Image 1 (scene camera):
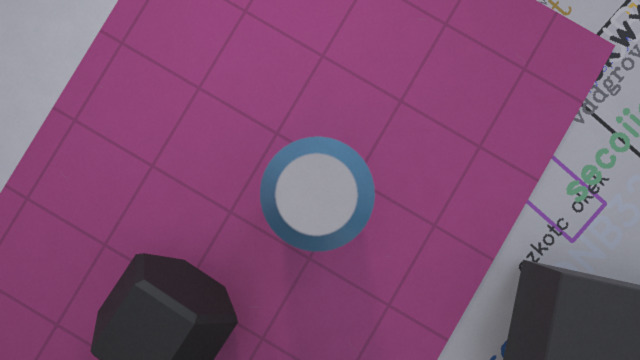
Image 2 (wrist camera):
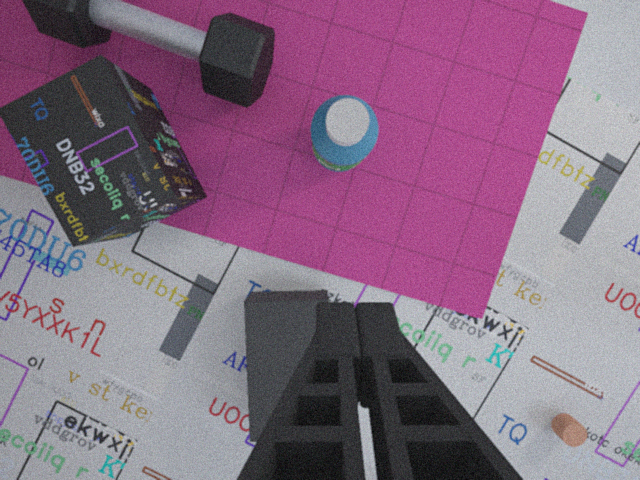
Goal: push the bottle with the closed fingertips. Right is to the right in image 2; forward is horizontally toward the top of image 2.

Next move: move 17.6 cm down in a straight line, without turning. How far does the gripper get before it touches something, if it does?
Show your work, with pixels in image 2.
Path of the gripper's tip: (353, 326) to (333, 253)
Height above the table: 26.2 cm to 8.6 cm
Nothing is in the way.
Answer: All the way
